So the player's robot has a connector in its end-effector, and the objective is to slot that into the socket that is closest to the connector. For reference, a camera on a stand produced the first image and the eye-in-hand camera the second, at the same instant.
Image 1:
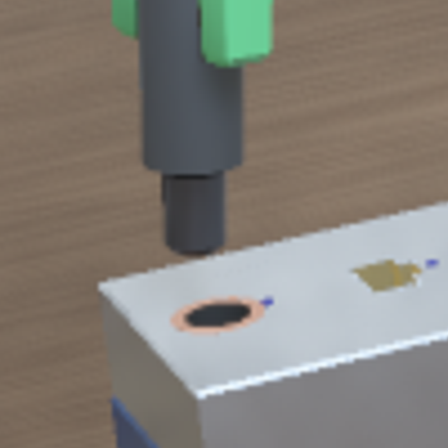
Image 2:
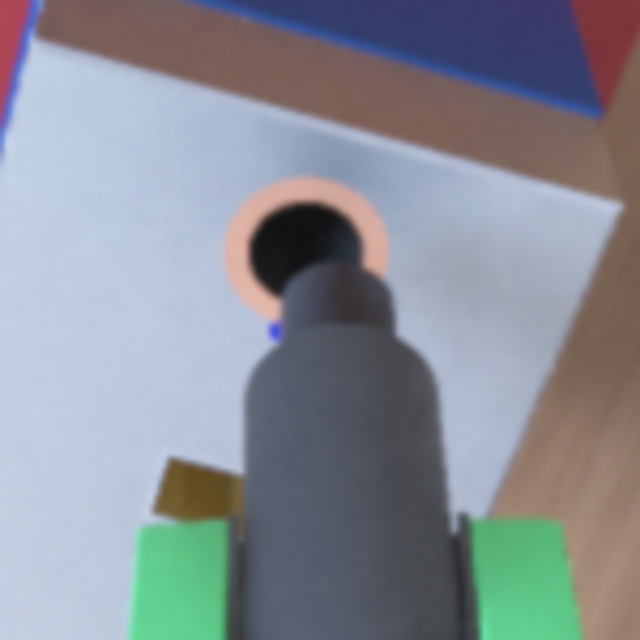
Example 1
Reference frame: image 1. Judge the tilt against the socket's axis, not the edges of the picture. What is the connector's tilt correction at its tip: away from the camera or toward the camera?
The tip needs 4.1° away from the camera.
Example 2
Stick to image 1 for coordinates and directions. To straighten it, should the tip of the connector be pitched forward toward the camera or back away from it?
The tip should be pitched back away from the camera.
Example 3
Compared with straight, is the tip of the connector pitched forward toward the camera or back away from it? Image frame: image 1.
The tip is pitched forward toward the camera.
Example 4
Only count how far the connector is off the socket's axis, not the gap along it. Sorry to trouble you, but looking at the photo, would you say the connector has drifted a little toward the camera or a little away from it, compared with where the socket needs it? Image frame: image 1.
away
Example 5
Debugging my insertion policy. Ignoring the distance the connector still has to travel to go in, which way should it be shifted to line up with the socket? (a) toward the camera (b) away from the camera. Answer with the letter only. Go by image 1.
a
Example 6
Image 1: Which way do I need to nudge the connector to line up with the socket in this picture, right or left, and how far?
Right, 2.1 mm
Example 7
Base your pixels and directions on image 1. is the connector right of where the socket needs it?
no
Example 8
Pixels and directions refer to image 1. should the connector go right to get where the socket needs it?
yes
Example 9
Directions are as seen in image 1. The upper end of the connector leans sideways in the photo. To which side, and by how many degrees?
Right, 6.3°
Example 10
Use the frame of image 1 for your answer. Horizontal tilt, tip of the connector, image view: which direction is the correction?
Right
